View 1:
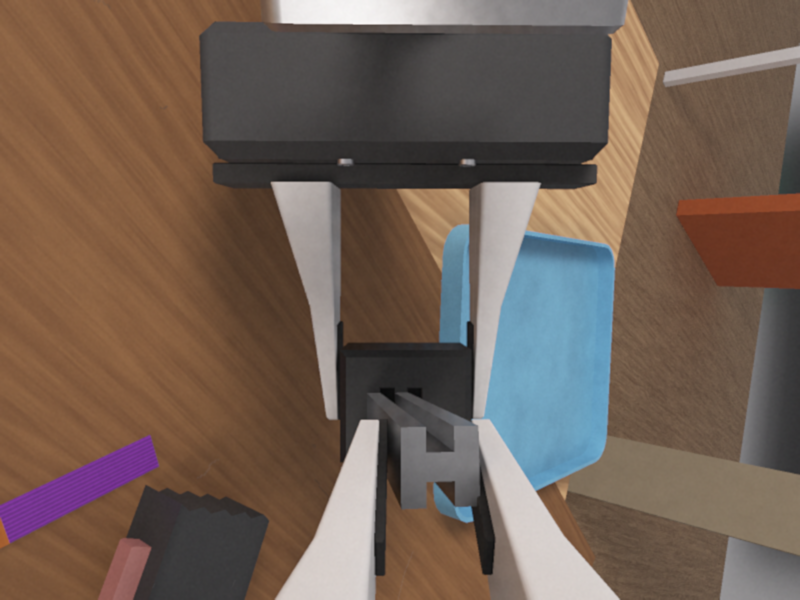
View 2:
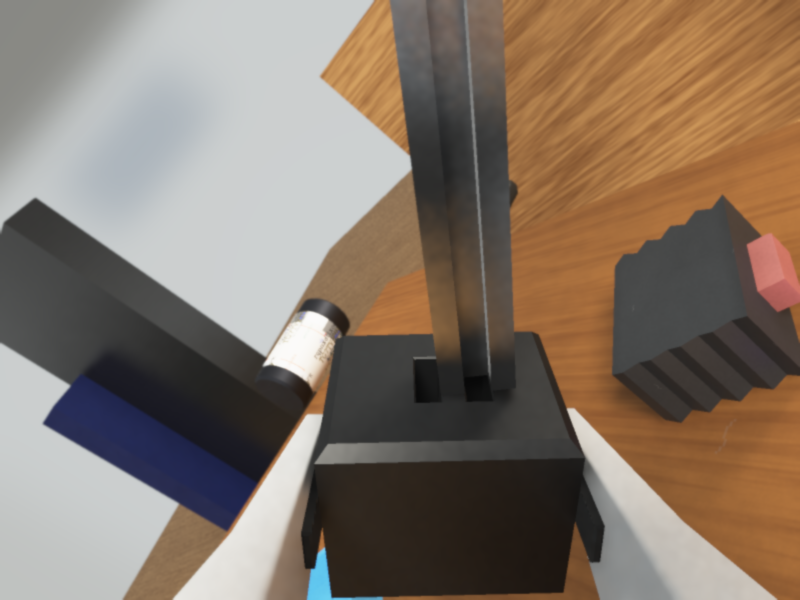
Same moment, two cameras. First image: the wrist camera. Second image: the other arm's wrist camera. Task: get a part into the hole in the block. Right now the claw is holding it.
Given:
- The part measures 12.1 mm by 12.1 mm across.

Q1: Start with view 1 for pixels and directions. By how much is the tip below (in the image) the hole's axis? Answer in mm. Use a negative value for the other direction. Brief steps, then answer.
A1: Tip at [387, 413], hole at [400, 409]
Gap along the axis ≈ 1.4 mm
Pushed straight in, it lands at [387, 412]
Its miss has a component of 3.2 px toward the bottom of the picture
Scale that way ≈ 3.36 px/mm
Offset = 3.2 / 3.36 = 1.0 mm
Answer: 1.0
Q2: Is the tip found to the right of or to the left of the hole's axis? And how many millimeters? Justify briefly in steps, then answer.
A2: Tip at [387, 413], hole at [400, 409]
Gap along the axis ≈ 1.4 mm
Pushed straight in, it lands at [387, 412]
Its miss has a component of 13.1 px left
Scale that way ≈ 3.36 px/mm
Offset = 13.1 / 3.36 = 3.9 mm
Answer: Left, 3.9 mm
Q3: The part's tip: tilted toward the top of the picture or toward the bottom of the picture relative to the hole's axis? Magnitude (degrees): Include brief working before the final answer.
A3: Tip at [387, 413]
50 mm back along its center line: [409, 435]
If it were straight, that would be at [384, 458]
The difference has a component of 22.3 px toward the top of the picture
At about 4.7 px/mm, that's 22.3 / 4.7 = 4.7 mm
Its tail end leans asin(4.7 / 50) = 5° that way, so its tip points toward the bottom of the picture
Answer: Down, 5°
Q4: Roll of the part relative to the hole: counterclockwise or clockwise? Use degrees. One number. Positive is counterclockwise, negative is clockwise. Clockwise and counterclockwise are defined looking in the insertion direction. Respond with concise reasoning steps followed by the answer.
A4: Across its tip, its midline runs from [366, 414] to [407, 413]
Matched to the hole, that would run from [366, 414] to [407, 413]
So it's rolled about 0°
Answer: 0
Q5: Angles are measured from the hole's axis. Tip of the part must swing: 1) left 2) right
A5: 2
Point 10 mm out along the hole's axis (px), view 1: [401, 416]
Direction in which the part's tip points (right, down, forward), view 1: [-0.13, 0.10, 0.99]
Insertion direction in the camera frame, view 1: [-0.02, 0.00, 1.00]
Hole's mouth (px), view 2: [451, 377]
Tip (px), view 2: [474, 367]
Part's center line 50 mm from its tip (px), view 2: [448, 62]
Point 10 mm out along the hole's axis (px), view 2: [452, 327]
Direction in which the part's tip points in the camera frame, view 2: [0.13, 0.82, 0.56]
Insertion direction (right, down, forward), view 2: [0.02, 0.88, 0.48]
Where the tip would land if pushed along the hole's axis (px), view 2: [474, 374]
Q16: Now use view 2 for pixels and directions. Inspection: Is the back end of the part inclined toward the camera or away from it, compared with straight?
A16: The back end is inclined 6° toward the camera.
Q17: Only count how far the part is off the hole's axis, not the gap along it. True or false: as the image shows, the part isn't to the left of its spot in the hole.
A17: True
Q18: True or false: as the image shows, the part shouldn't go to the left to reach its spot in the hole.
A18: False
